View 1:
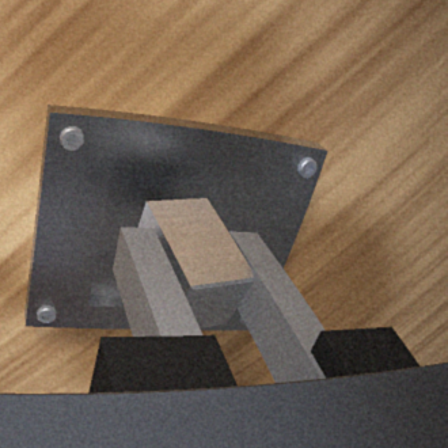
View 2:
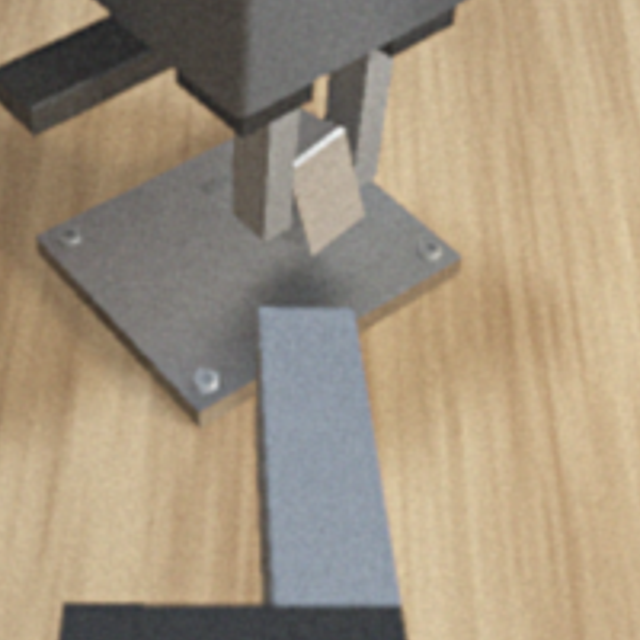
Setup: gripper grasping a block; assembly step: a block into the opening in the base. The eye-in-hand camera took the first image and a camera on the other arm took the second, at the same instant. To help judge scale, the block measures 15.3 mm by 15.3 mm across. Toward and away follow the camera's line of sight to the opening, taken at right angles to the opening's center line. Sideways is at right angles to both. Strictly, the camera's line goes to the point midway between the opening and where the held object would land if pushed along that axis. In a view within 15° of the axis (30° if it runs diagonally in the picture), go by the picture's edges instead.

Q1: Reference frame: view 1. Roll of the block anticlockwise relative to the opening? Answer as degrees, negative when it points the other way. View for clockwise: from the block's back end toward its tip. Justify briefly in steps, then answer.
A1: Across its tip, its midline runs from (139, 225) to (193, 221)
Matched to the opening, that would run from (139, 224) to (193, 222)
So it's rolled about 2° anticlockwise
Final answer: 2

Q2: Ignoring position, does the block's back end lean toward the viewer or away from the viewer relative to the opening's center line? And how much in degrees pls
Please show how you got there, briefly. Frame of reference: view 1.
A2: If it were straight, the block would be seen about 36° from end-on
It's seen about 52° from end-on
Its back end leans 52 - 36 = 16° away from the viewer, so its tip points toward the viewer
Final answer: 16° away

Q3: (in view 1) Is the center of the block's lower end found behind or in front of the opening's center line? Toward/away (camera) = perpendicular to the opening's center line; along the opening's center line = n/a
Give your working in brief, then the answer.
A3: View 1: tip at (167, 223), opening at (126, 280)
View 2: tip at (316, 223), opening at (252, 193)
Let g be the gap along the axis, d the offset away from view 1's camera, and s the offset to the right in view 1
s ≈ 14.9 mm
In view 1 it looks -9.2 mm out along the axis: 0.64 g + 0.77 d - 0.07 s = -9.2
In view 2 it looks 14.3 mm across the axis (right is positive): -0.95 d - 0.32 s = 14.3
Solving: g = 11.4 mm, d = -20.1 mm
Final answer: in front

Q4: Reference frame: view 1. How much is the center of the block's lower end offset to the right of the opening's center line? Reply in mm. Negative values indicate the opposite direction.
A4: 14.9
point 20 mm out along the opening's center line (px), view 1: (142, 330)
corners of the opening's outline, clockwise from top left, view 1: (99, 250), (166, 253), (150, 307), (87, 305)
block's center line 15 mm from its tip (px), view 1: (193, 273)
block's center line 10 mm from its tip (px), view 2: (306, 188)
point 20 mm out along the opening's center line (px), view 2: (255, 126)
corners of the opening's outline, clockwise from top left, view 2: (196, 186), (258, 155), (307, 199), (245, 232)
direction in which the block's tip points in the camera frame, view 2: [0.24, 0.63, 0.74]
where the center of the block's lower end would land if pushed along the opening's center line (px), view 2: (312, 259)
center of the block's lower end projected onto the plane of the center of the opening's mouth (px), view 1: (154, 199)

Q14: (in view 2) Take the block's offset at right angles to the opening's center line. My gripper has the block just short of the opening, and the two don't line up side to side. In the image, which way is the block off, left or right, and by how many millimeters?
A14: Right, 14.9 mm

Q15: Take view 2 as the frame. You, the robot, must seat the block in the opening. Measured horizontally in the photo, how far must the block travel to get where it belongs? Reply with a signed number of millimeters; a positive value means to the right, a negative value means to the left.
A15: -14.9 mm
